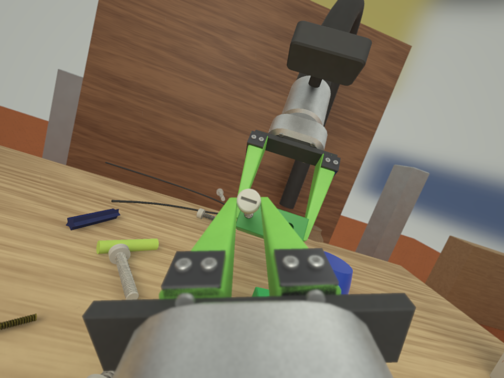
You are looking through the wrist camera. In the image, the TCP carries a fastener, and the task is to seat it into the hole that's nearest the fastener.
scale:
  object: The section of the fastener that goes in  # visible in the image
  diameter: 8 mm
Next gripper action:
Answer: It's lined up and straight, so slide it straight in.

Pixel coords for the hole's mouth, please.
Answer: x=248, y=213

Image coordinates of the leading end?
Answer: x=248, y=213

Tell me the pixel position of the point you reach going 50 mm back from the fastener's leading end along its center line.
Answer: x=248, y=202

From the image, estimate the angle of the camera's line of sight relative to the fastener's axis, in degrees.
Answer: 8°

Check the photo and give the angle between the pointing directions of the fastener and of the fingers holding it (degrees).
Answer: 36°

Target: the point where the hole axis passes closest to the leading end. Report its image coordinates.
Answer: x=248, y=213

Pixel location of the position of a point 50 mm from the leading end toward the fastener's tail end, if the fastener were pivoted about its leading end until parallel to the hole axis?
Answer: x=248, y=202

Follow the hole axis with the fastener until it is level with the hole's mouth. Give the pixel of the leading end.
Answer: x=248, y=213

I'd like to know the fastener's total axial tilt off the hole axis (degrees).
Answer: 0°
